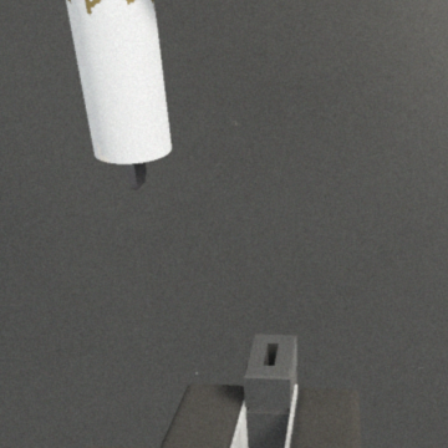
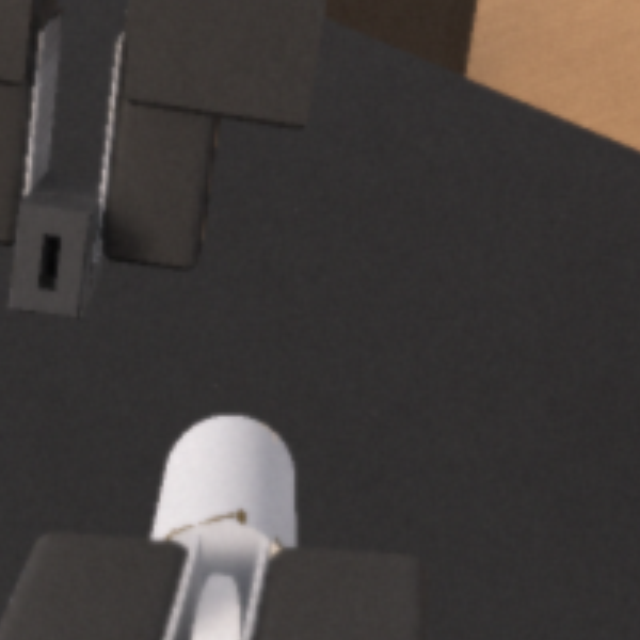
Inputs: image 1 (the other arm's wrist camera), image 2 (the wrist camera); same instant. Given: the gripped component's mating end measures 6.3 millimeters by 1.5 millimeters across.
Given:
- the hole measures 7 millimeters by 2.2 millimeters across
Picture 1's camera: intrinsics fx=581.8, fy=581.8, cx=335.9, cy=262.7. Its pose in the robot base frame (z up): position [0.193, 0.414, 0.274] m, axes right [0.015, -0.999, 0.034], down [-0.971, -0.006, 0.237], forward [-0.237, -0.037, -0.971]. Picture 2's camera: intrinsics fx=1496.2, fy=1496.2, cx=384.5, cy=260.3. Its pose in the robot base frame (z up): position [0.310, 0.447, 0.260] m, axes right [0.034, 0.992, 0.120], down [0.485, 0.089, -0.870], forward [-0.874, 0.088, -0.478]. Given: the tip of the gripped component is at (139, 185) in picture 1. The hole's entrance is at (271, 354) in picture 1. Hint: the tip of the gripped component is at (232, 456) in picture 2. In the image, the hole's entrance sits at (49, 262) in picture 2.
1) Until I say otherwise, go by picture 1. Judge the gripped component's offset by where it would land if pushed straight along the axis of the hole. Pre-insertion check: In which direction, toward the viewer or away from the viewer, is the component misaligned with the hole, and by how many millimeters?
Away from the viewer, 16.4 mm
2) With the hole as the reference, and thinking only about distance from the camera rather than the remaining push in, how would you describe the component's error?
Further from the camera than the target
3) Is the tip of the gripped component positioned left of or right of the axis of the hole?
left
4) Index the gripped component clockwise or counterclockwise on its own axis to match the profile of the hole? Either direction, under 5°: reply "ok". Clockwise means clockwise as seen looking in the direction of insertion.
ok
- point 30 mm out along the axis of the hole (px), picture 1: (265, 214)
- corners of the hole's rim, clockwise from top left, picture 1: (267, 343), (278, 343), (274, 365), (263, 365)
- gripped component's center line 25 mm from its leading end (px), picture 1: (117, 43)
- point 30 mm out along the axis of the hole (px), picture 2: (5, 331)
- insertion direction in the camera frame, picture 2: [-0.06, -0.23, 0.97]
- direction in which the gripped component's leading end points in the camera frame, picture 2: [-0.06, -0.23, 0.97]
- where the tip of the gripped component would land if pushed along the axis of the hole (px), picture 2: (240, 369)
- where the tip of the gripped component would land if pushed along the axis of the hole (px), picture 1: (159, 319)
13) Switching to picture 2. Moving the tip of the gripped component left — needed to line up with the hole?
yes
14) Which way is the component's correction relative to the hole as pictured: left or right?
Left
